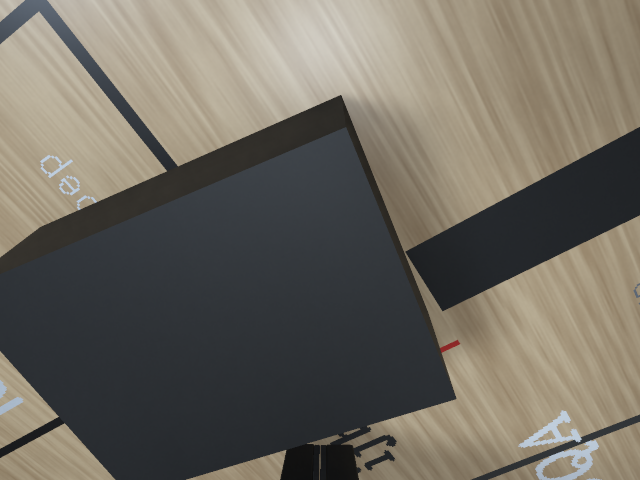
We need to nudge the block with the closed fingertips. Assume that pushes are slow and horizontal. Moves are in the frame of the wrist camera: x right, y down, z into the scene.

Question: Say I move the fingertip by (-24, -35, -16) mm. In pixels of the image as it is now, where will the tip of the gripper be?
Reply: (214, 349)

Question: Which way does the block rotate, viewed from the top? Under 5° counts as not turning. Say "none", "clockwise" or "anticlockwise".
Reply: clockwise
